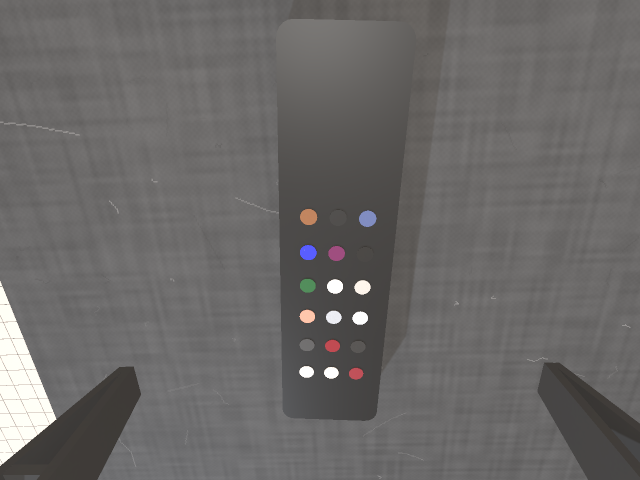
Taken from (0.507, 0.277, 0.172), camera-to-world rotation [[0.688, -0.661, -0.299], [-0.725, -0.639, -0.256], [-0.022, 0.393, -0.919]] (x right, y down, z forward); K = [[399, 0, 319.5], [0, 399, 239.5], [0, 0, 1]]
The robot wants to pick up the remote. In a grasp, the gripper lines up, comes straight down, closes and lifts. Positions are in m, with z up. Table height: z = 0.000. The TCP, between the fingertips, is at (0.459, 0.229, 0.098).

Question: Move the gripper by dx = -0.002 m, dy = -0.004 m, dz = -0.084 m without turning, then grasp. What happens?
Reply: It's held firmly, and lifts cleanly.

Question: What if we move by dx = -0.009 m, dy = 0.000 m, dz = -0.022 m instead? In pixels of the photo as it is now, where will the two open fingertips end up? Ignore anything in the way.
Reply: (153, 344) and (477, 340)
